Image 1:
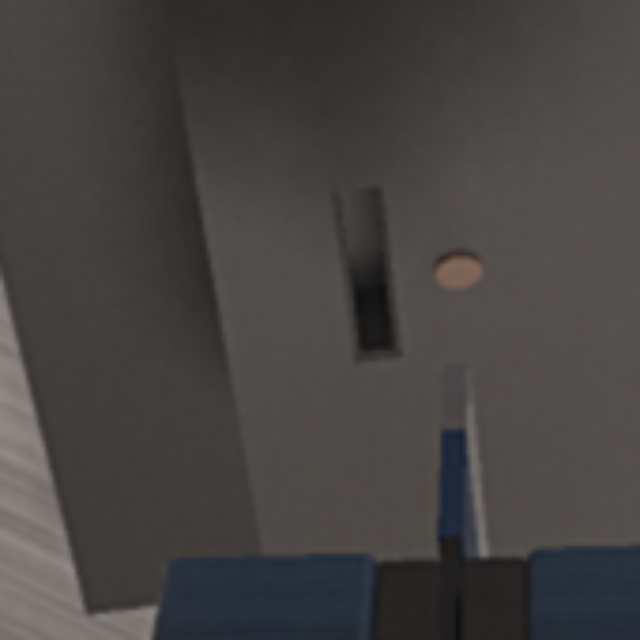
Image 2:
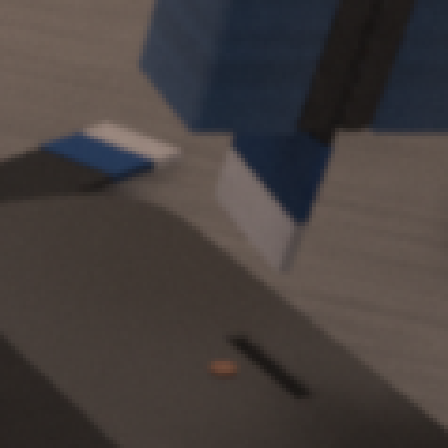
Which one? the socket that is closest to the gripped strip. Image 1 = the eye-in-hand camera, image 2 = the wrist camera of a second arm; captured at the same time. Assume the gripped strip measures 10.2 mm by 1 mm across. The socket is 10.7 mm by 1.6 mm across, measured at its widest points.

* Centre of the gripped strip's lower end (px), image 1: [466, 458]
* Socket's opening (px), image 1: [367, 277]
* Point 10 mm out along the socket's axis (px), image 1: [390, 461]
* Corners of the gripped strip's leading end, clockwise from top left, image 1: [443, 363], [469, 362], [487, 549], [463, 550]
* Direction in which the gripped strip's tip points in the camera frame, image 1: [0.00, -0.62, 0.79]
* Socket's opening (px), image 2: [271, 365]
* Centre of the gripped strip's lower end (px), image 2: [251, 233]
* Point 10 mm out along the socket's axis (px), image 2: [286, 235]
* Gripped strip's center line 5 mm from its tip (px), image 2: [272, 171]
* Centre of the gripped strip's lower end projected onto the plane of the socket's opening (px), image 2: [236, 373]
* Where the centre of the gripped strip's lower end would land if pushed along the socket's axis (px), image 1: [438, 260]
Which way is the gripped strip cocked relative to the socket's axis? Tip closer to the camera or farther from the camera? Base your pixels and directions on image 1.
Farther
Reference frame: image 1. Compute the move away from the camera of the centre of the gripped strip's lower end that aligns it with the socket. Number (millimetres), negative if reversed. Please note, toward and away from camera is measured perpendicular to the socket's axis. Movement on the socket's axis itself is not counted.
0
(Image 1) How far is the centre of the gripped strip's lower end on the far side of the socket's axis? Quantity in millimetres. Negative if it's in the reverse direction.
0
